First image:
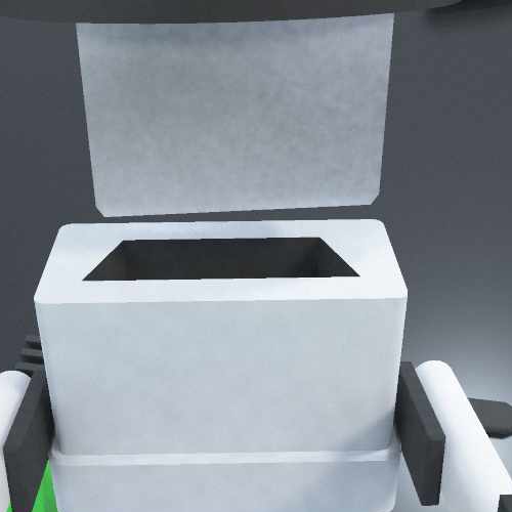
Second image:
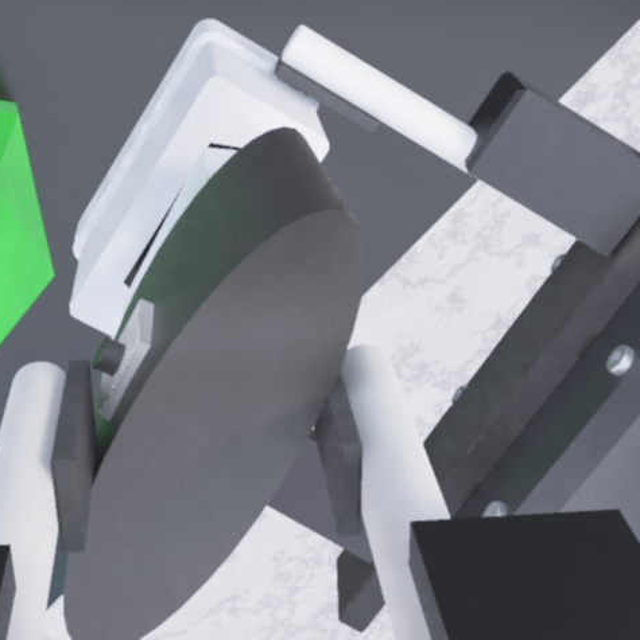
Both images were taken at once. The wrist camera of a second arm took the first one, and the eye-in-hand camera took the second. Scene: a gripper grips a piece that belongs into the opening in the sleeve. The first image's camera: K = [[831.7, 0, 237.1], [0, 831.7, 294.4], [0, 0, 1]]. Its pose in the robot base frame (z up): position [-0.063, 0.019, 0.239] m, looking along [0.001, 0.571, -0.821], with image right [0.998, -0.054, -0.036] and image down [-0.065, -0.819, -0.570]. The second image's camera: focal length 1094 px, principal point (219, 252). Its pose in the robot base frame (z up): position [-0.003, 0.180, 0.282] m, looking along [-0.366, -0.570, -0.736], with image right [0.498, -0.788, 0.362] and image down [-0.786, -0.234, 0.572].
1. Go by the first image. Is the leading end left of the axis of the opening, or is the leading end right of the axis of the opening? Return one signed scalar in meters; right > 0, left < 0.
0.0020

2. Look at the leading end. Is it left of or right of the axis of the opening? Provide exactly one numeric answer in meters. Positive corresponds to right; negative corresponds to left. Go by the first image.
0.0020

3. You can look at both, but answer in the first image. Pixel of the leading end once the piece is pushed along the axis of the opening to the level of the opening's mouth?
(236, 251)

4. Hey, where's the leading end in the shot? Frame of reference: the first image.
(235, 193)

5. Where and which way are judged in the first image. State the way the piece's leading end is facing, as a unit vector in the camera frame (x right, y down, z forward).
[0.01, 0.85, 0.52]

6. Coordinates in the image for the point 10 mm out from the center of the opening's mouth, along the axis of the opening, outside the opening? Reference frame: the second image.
(197, 255)

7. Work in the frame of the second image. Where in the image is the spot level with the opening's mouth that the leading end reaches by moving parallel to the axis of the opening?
(193, 215)

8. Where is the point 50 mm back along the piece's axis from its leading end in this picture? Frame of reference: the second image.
(202, 413)

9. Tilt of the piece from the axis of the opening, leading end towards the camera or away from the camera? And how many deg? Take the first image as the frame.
0.0°

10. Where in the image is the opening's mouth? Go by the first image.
(221, 257)

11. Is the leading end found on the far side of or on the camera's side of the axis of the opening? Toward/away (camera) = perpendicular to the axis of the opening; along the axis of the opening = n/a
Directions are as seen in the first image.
Far side

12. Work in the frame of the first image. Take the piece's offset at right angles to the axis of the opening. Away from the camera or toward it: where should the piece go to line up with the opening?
Toward it

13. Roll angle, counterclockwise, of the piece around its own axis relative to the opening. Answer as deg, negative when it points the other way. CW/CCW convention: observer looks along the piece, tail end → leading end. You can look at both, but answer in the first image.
4.1

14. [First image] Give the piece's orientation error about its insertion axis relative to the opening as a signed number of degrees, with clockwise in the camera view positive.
-4.1°

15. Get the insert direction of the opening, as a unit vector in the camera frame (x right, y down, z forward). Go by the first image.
[0.01, 0.85, 0.52]

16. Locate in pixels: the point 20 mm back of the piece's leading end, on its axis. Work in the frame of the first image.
(233, 36)

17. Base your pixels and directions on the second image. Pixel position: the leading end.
(194, 236)

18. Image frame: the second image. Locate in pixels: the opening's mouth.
(195, 230)

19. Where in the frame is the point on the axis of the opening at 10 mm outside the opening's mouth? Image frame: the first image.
(219, 188)
